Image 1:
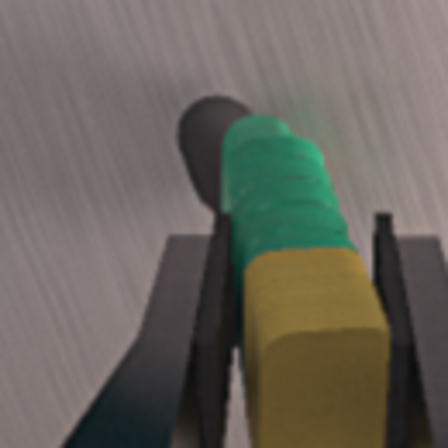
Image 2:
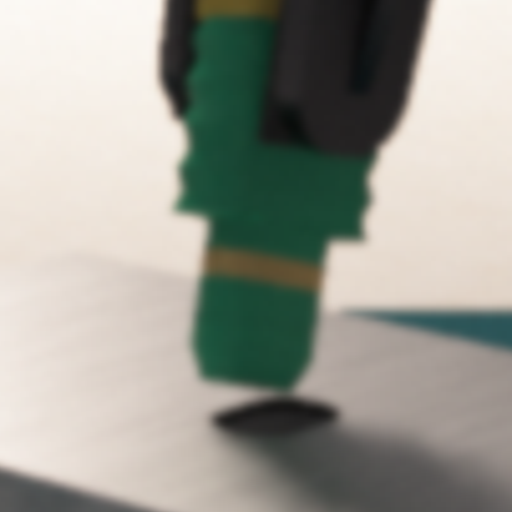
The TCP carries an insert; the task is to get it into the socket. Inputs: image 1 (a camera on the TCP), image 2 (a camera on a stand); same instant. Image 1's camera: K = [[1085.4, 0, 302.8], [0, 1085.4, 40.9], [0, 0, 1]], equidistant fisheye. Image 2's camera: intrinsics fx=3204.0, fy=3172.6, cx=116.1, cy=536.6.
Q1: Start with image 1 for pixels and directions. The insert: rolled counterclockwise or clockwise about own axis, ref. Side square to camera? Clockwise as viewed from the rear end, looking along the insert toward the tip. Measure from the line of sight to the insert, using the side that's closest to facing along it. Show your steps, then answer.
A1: Across its tip, its midline runs from (228, 154) to (279, 152)
Square to the camera, that would run from (229, 159) to (279, 147)
So it's rolled about 13° clockwise
Answer: Clockwise
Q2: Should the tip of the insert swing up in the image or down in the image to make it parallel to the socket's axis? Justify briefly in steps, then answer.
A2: Tip at (254, 153)
50 mm back along its center line: (308, 367)
If it were straight, that would be at (208, 264)
The difference has a component of 110.8 px down in the image
At about 8.64 px/mm, that's 110.8 / 8.64 = 12.8 mm
Its rear end leans asin(12.8 / 50) = 15° that way, so its tip points up in the image
Answer: Down
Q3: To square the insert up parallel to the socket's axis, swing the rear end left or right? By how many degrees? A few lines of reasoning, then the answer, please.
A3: Tip at (254, 153)
50 mm back along its center line: (308, 367)
If it were straight, that would be at (208, 264)
The difference has a component of 96.4 px right
At about 9.39 px/mm, that's 96.4 / 9.39 = 10.3 mm
Its rear end leans asin(10.3 / 50) = 12° that way, so its tip points left
Answer: Left, 12°
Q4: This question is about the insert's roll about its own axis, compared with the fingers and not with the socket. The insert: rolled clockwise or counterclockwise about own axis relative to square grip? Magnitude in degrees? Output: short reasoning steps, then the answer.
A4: Across its tip, its midline runs from (228, 154) to (279, 152)
Square in the fingers, that would run from (228, 155) to (279, 151)
So it's rolled about 2° clockwise
Answer: Clockwise, 2°
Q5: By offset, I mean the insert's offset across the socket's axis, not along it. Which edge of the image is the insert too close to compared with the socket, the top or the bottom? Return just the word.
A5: top
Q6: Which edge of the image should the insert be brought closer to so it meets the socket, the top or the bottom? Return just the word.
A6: bottom
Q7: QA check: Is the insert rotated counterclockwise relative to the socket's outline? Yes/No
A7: No
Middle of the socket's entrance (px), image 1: (225, 157)
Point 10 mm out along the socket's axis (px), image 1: (217, 174)
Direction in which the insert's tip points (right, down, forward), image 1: [-0.16, -0.38, 0.91]
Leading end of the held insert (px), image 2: (246, 387)
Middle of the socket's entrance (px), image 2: (275, 416)
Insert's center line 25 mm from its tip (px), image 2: (274, 194)
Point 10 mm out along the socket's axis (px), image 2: (280, 341)
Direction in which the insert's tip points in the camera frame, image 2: [-0.14, 0.99, 0.02]
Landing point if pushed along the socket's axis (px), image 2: (245, 408)
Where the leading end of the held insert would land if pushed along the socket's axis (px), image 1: (255, 149)
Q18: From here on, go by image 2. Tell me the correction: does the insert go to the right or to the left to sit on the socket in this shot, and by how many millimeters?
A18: To the right, 3.9 millimeters
